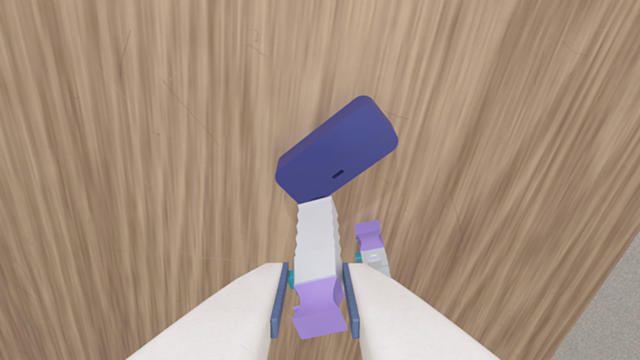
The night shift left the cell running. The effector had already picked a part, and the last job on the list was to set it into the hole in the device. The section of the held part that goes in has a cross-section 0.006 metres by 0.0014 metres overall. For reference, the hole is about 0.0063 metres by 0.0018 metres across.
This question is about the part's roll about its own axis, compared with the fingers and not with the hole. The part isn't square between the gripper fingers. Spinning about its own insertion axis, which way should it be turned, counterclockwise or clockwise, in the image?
clockwise
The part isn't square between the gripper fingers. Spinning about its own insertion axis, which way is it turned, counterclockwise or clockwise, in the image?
counterclockwise
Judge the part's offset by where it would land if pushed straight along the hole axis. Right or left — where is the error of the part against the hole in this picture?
Left
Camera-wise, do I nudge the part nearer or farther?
farther
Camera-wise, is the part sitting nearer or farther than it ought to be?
nearer
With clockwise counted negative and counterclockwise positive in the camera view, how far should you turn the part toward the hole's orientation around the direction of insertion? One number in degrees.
+22.9°
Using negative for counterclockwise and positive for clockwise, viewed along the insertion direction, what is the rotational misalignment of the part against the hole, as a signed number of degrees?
+22.9°
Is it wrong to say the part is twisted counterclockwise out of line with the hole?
Yes
